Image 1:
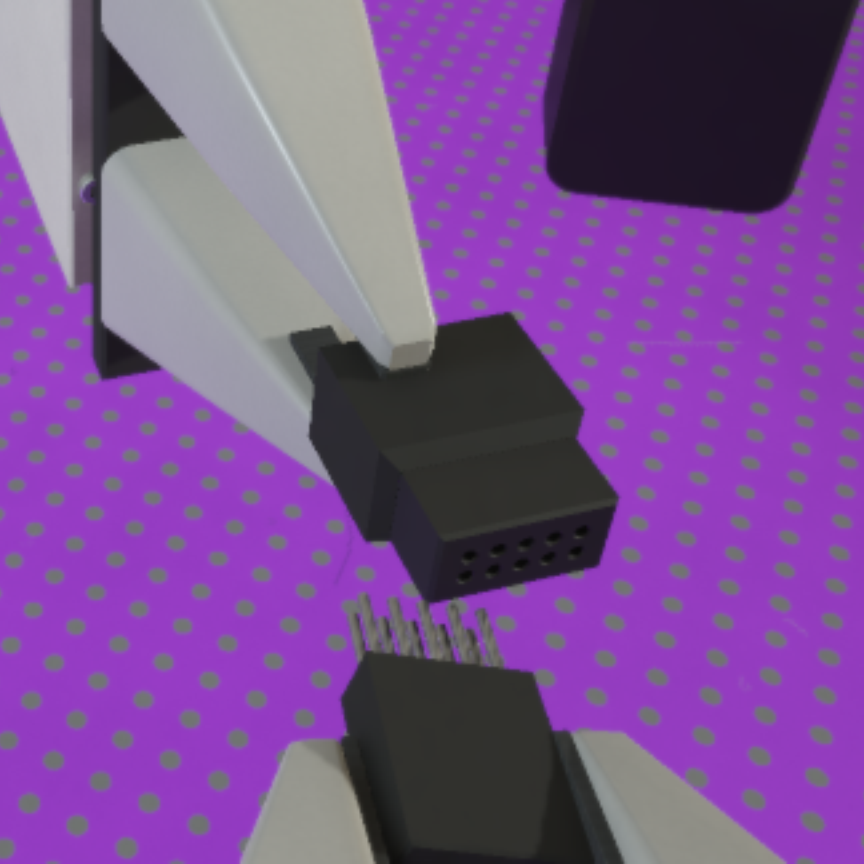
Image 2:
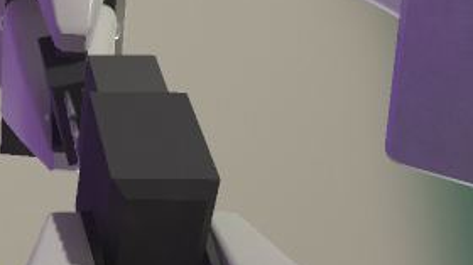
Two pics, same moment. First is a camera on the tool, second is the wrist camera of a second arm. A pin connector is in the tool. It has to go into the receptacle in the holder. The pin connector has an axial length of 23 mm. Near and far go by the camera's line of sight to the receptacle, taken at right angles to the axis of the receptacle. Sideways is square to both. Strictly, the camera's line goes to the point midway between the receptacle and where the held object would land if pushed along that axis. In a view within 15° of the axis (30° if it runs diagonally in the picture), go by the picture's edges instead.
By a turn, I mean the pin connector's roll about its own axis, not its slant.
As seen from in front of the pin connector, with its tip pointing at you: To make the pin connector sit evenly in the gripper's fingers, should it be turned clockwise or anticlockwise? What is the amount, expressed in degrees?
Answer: Clockwise, 14°
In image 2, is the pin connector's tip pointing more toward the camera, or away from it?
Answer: Toward
